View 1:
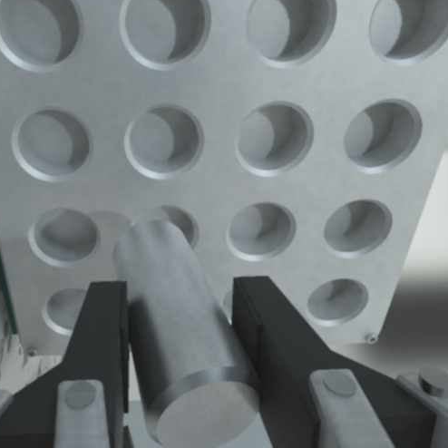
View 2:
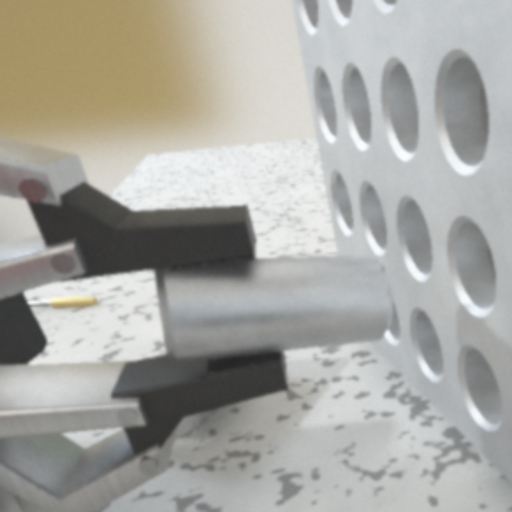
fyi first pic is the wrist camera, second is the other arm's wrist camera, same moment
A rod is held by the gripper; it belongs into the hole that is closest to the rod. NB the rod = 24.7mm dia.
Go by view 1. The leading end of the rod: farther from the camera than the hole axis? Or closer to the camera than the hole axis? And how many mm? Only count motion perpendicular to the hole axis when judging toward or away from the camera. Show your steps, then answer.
View 1: tip at [149, 249], hole at [163, 235]
View 2: tip at [378, 297], hole at [470, 267]
Let g be the gap along the axis, d the offset away from view 1's camera, and s the offset to the right in view 1
s ≈ -5.7 mm
In view 1 it looks 3.7 mm out along the axis: 0.57 g + 0.82 d + 0.03 s = 3.7
In view 2 it looks 27.7 mm out along the axis: 0.9 g - 0.43 d - 0.11 s = 27.7
Solving: g = 24.3 mm, d = -12.2 mm
Answer: 12.2 mm closer

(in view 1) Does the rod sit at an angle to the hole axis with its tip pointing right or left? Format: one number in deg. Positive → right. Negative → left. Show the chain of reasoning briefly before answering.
Tip at [149, 249]
50 mm back along its center line: [199, 390]
If it were straight, that would be at [159, 395]
The difference has a component of 39.9 px right
At about 4.81 px/mm, that's 39.9 / 4.81 = 8.3 mm
Its rear end leans asin(8.3 / 50) = 10° that way, so its tip points left
Answer: -10

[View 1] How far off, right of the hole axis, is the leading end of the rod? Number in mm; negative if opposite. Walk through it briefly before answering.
Tip at [149, 249], hole at [163, 235]
Gap along the axis ≈ 24.4 mm
Pushed straight in, it lands at [146, 211]
Its miss has a component of 14.4 px left
Scale that way ≈ 2.52 px/mm
Offset = 14.4 / 2.52 = 5.7 mm
Answer: -5.7

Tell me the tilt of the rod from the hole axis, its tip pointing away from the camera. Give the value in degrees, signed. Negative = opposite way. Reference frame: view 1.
-1
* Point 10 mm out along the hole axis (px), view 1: [165, 250]
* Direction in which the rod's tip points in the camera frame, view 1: [-0.20, -0.41, 0.89]
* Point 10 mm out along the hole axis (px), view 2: [438, 274]
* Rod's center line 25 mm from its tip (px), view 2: [290, 303]
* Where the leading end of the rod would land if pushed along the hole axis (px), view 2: [453, 279]
